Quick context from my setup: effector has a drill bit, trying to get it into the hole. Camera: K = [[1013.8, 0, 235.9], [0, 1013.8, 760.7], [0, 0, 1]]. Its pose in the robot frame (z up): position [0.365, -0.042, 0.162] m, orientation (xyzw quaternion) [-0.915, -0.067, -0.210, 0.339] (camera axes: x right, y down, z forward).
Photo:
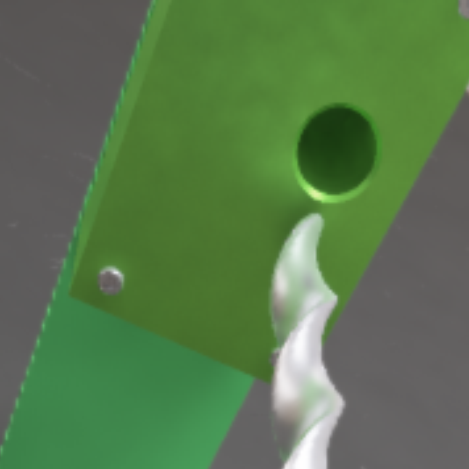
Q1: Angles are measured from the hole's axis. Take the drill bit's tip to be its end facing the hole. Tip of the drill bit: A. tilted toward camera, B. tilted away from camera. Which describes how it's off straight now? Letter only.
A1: A

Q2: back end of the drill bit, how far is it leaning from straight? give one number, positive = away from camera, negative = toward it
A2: +4°

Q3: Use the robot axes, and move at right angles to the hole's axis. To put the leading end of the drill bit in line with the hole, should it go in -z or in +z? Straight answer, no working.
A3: +z

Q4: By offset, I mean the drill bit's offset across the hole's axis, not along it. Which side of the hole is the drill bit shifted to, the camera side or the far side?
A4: The far side, 9.9 mm.

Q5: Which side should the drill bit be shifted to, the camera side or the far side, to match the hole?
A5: The camera side, 9.9 mm.

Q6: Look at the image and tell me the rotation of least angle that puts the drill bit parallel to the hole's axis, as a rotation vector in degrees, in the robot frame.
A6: [-6, 0, 0]

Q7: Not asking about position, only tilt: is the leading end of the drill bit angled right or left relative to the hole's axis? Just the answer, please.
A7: right

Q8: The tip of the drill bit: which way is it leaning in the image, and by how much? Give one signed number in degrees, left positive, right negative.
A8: -3°

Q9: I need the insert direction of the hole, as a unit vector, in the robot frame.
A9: [0.00, 1.00, 0.00]

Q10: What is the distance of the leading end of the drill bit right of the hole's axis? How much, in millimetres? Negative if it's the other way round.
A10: -7.7

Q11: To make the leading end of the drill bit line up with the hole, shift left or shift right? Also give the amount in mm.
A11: right, 7.7 mm
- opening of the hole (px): (337, 154)
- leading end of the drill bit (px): (301, 241)
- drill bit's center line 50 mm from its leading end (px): (308, 441)
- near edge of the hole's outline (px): (329, 110)
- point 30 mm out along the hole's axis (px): (356, 238)
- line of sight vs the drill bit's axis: 28°
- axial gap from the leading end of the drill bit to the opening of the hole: 3.0 mm
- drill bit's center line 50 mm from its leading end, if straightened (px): (325, 411)
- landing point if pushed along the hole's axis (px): (300, 233)
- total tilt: 6°
